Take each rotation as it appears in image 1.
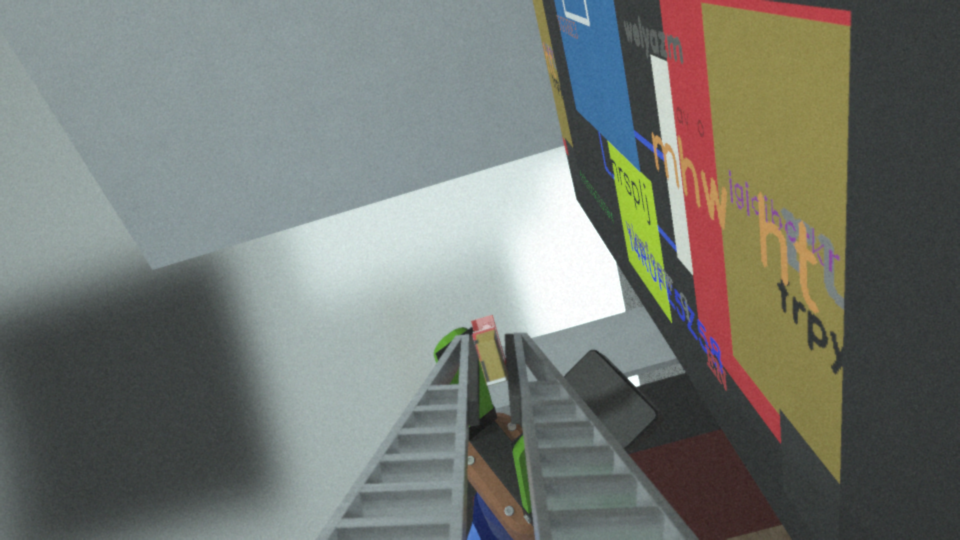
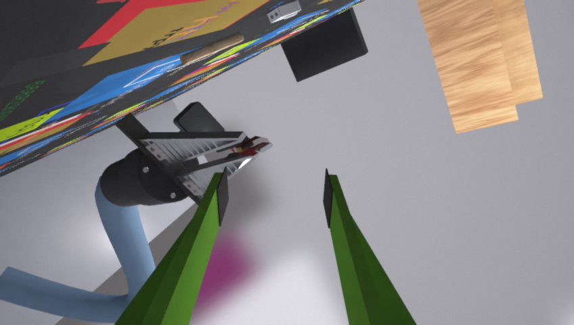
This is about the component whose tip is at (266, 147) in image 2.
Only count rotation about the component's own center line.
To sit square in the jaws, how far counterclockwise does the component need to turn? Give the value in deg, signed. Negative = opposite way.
-14

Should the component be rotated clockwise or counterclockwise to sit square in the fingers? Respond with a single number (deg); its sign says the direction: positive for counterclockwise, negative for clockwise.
-14
